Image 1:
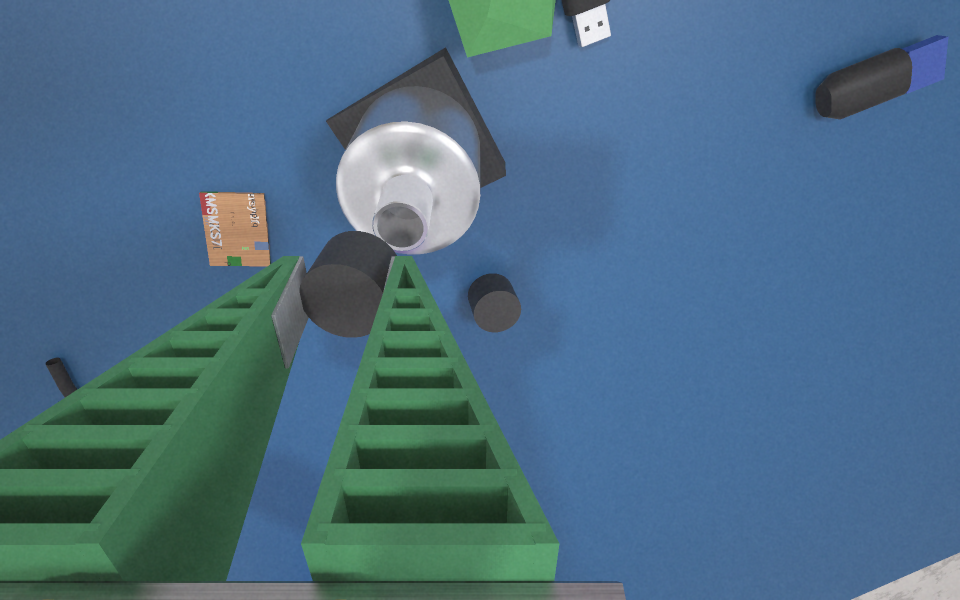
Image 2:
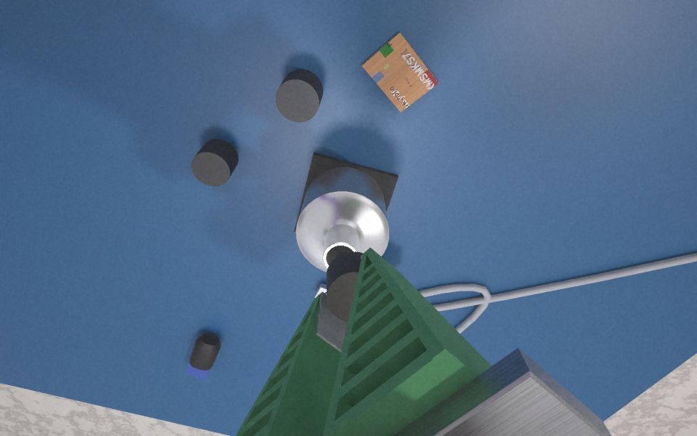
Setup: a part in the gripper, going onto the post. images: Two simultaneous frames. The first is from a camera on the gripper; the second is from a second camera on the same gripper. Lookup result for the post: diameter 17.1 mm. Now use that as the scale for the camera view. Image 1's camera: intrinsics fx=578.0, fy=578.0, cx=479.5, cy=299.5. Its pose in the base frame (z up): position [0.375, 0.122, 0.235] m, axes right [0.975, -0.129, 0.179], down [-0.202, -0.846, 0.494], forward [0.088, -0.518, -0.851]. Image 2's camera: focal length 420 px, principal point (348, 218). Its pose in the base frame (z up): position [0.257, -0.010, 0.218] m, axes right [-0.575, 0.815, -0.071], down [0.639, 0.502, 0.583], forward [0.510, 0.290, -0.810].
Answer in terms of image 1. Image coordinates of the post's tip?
(400, 227)
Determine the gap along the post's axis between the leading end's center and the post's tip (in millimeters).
23 mm
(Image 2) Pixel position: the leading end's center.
(352, 275)
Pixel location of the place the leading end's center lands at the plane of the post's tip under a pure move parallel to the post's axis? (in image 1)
(374, 225)
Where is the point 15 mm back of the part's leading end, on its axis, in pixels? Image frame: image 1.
(345, 297)
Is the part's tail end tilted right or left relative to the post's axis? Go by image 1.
left
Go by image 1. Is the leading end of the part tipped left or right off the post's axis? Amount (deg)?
right, 5.8 deg
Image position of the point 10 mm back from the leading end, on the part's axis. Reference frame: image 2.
(354, 287)
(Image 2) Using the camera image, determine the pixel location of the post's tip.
(340, 258)
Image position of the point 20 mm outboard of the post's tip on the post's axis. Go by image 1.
(392, 262)
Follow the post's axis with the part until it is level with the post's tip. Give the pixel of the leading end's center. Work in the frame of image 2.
(353, 248)
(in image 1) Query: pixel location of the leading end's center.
(361, 266)
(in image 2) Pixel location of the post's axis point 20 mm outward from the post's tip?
(339, 282)
